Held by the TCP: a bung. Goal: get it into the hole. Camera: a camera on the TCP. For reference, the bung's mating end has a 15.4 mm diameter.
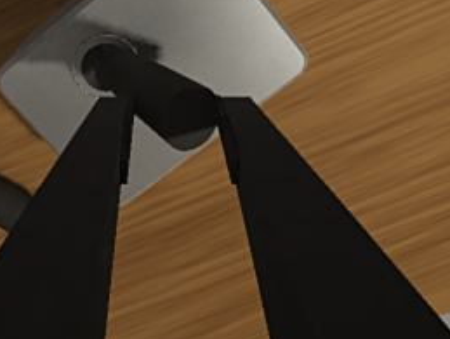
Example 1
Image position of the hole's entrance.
(106, 67)
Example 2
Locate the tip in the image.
(123, 72)
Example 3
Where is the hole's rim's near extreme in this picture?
(111, 44)
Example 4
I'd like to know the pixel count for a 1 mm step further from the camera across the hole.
3.1
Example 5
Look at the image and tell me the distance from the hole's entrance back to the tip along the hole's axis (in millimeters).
3.4 mm
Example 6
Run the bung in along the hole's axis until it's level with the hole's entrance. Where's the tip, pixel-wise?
(124, 68)
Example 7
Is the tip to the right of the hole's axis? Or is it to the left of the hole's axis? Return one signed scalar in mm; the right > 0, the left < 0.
5.5
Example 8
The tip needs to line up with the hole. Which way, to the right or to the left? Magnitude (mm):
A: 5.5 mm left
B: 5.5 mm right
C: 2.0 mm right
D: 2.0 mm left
A
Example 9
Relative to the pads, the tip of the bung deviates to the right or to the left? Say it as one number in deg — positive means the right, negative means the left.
-29
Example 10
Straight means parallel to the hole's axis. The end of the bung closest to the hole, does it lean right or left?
It leans left.
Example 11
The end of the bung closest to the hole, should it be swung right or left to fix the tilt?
It should be swung right.
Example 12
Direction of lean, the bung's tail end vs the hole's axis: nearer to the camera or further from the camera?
Nearer
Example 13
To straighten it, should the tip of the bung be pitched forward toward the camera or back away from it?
The tip should be pitched forward toward the camera.
